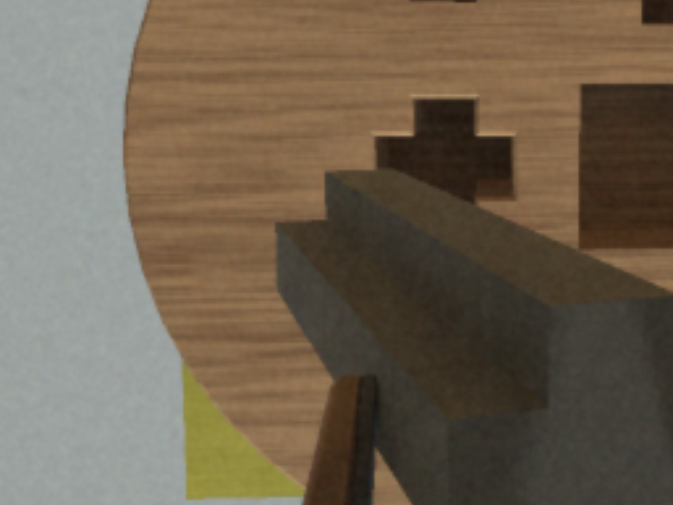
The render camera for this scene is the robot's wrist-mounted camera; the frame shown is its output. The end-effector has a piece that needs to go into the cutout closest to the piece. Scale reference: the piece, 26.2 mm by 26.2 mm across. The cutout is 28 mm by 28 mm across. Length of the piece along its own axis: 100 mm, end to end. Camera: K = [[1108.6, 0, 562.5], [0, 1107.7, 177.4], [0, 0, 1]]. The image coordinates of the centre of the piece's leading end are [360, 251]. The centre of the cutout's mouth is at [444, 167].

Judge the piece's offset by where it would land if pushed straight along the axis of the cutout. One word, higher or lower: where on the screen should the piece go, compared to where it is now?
higher

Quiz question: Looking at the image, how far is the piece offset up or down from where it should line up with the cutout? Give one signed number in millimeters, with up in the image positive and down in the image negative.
-8 mm

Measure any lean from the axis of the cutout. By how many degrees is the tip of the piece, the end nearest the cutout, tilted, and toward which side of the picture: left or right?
17° to the left

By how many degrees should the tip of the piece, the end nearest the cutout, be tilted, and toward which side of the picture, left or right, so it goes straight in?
17° to the right

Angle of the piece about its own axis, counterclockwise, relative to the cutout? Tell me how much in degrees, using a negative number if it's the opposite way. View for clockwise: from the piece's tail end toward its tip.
0

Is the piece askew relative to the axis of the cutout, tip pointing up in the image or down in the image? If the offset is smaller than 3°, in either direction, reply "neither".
neither

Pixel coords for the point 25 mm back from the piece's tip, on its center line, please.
[395, 281]

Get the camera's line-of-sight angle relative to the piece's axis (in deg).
15

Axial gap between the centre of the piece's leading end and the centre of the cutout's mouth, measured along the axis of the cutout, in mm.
Unclear when looking along the axis: roughly 42 to 66 mm. A look from the side would settle it.

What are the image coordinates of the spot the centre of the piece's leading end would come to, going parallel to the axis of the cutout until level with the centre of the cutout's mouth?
[387, 209]
